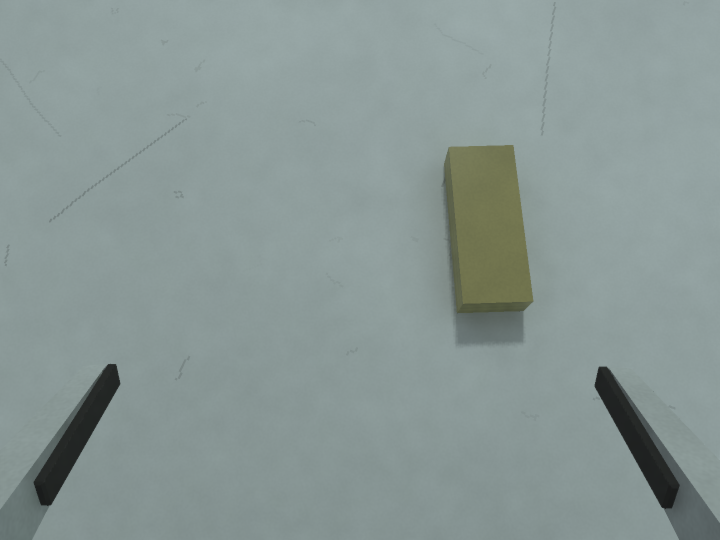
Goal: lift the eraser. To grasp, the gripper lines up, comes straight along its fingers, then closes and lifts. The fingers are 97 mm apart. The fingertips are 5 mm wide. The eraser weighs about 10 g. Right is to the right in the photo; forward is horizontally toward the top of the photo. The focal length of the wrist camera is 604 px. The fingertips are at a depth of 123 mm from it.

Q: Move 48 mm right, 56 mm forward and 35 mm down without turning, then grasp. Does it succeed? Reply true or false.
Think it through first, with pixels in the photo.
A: Open fingertips: (356, 195) and (692, 197)
Their height above the table: 26 mm
Way in: clear.
Between the pads: nothing. They close 19 mm short of it.
Answer: false
